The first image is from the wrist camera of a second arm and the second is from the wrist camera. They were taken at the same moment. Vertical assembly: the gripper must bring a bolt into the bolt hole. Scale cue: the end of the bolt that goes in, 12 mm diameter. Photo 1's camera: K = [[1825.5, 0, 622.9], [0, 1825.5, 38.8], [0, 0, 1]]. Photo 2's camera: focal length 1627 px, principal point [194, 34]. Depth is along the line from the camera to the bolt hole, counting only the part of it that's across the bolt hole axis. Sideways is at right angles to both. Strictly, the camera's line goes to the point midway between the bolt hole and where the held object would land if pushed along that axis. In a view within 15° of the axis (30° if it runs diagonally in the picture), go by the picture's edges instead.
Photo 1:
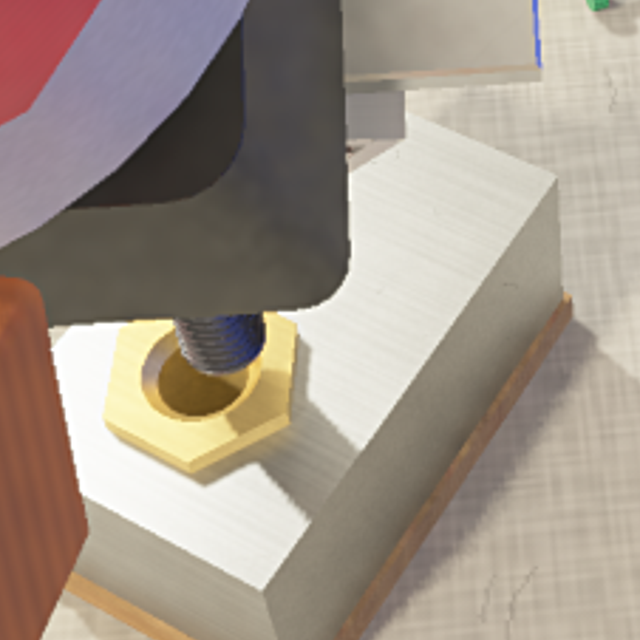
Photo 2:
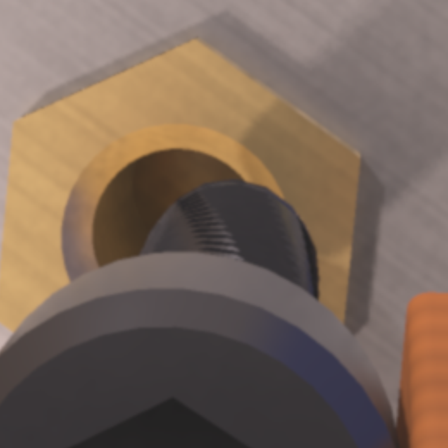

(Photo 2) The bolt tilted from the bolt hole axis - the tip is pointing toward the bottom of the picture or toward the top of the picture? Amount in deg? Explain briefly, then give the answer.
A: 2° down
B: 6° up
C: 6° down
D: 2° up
Tip at [232, 264]
30 mm back along its center line: [202, 388]
If it were straight, that would be at [201, 372]
The difference has a component of 16.1 px toward the bottom of the picture
At about 19.75 px/mm, that's 16.1 / 19.75 = 0.8 mm
Its tail end leans asin(0.8 / 30) = 2° that way, so its tip points toward the top of the picture
So: D

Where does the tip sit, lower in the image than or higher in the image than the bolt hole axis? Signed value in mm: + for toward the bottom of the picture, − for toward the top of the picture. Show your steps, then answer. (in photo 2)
Tip at [232, 264], bolt hole at [175, 239]
Gap along the axis ≈ 7.0 mm
Pushed straight in, it lands at [236, 246]
Its miss has a component of 6.3 px toward the bottom of the picture
Scale that way ≈ 13.63 px/mm
Offset = 6.3 / 13.63 = 0.5 mm
So: 0.5

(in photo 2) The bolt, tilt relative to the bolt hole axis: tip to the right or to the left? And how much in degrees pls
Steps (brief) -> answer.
Tip at [232, 264]
30 mm back along its center line: [202, 388]
If it were straight, that would be at [201, 372]
The difference has a component of 0.4 px to the right
At about 19.9 px/mm, that's 0.4 / 19.9 = 0.0 mm
Its tail end leans asin(0.0 / 30) = 0° that way
So: 0°
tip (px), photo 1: [224, 340]
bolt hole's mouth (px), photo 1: [201, 369]
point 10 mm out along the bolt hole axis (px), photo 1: [188, 329]
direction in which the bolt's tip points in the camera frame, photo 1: [0.00, 0.66, 0.75]
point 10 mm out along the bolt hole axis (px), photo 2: [163, 264]
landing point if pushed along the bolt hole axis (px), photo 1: [233, 368]
